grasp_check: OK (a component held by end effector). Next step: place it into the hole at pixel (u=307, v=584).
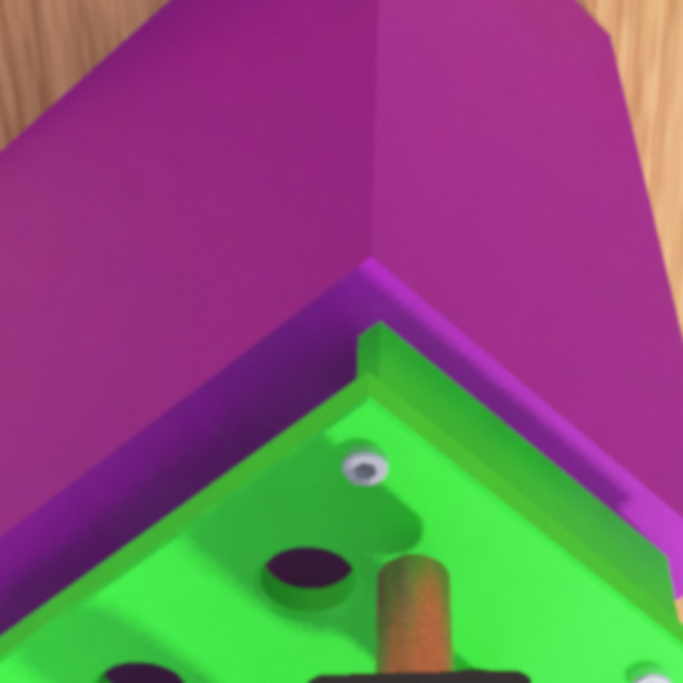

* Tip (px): (413, 572)
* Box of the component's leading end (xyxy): [387, 553, 440, 590]
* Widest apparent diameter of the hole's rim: 95 px
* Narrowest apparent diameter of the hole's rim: 65 px
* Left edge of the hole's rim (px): (260, 583)
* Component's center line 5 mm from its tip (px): (414, 615)
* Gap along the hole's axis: 3 mm
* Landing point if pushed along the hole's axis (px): (413, 551)
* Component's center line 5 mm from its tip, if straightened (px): (414, 615)
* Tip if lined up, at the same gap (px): (306, 605)

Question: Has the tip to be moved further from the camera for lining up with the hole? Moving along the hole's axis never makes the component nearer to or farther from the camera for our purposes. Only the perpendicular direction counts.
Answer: Yes

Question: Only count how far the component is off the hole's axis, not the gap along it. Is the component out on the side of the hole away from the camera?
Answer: No
